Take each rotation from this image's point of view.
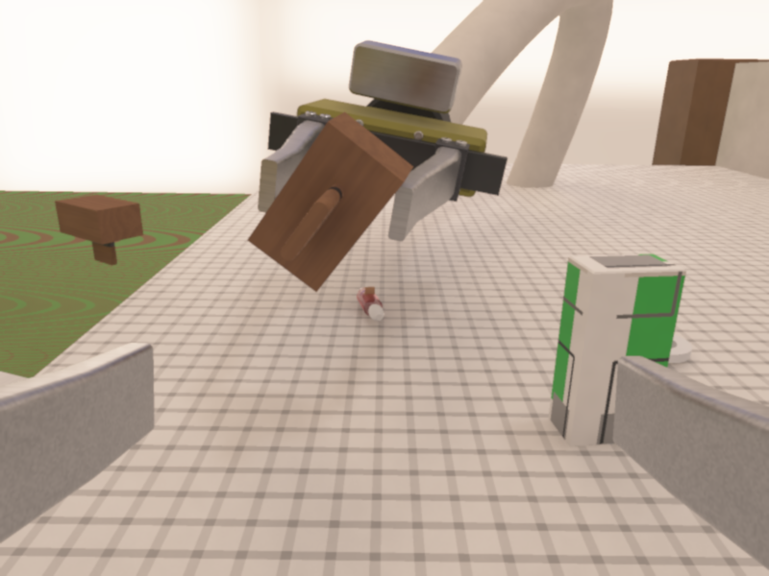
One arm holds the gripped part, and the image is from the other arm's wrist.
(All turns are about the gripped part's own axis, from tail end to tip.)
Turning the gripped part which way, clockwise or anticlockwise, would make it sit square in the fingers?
Anticlockwise
